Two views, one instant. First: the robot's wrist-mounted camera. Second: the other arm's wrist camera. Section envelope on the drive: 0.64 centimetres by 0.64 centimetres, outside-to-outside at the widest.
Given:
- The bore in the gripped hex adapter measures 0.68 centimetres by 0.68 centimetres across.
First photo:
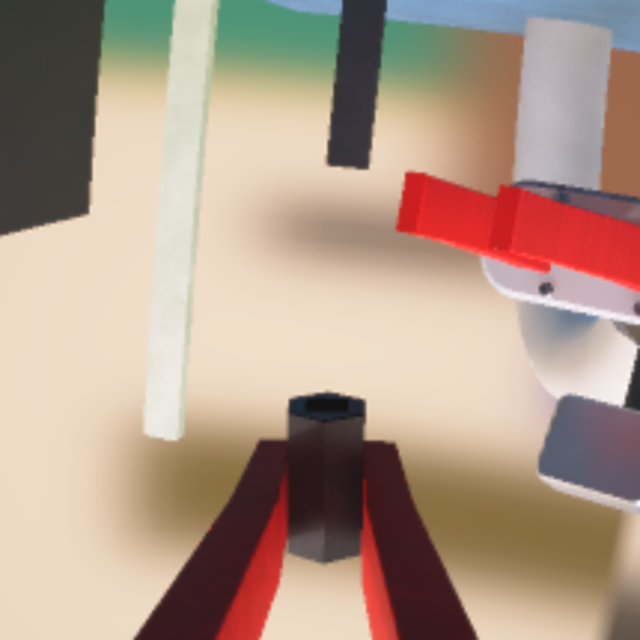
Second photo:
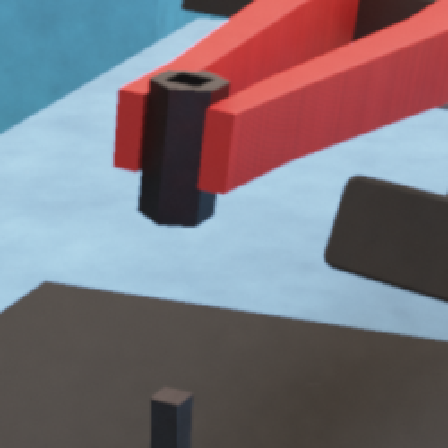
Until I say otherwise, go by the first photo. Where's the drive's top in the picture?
[347, 166]
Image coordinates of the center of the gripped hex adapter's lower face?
[326, 405]
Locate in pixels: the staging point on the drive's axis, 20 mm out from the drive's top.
[333, 297]
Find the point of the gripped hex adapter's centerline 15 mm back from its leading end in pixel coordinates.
[325, 491]
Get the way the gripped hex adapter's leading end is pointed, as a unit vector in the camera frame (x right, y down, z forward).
[0.00, -0.95, -0.32]
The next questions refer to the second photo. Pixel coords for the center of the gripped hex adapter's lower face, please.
[175, 214]
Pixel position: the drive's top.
[171, 395]
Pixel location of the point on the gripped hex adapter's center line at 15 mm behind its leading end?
[183, 134]
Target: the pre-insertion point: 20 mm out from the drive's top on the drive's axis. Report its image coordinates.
[174, 301]
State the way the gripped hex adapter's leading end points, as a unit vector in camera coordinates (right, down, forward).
[-0.03, 0.85, 0.53]
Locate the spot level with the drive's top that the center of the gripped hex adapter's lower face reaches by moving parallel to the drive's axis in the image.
[170, 400]
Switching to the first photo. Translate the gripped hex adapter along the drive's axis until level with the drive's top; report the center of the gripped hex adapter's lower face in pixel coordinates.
[353, 165]
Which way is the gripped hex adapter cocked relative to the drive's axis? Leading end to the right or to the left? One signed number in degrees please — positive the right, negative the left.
-6
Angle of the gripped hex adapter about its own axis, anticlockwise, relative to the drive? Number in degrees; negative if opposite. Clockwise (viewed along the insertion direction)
0
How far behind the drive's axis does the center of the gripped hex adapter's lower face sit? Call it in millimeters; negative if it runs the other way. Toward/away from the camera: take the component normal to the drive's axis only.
+2.1
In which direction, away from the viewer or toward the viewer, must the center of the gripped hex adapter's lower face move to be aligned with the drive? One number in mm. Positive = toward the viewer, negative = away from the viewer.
+2.1
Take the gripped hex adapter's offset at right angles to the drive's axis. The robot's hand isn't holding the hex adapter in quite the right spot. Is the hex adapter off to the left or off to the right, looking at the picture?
It's off to the right.
